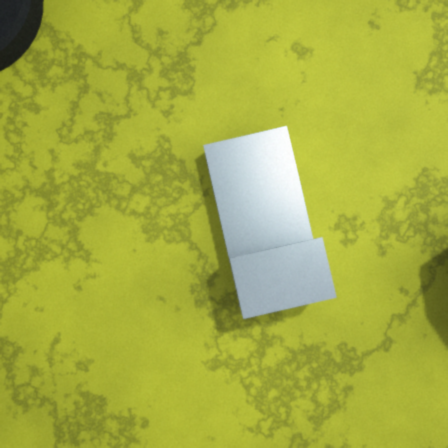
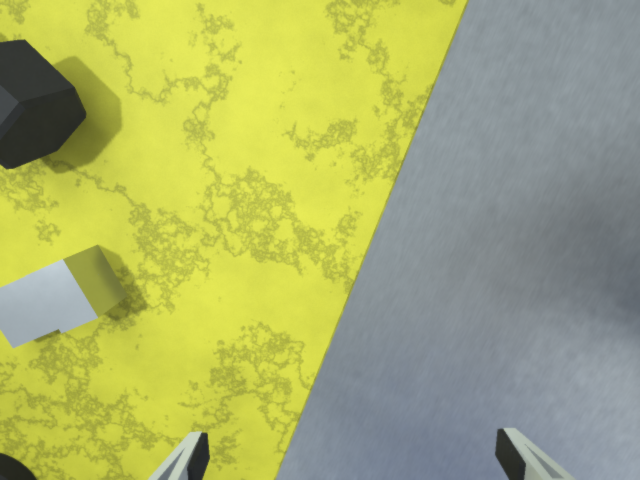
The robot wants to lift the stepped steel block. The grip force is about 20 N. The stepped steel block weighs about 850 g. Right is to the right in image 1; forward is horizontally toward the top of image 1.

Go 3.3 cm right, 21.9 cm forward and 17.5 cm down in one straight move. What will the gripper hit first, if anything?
The stepped steel block
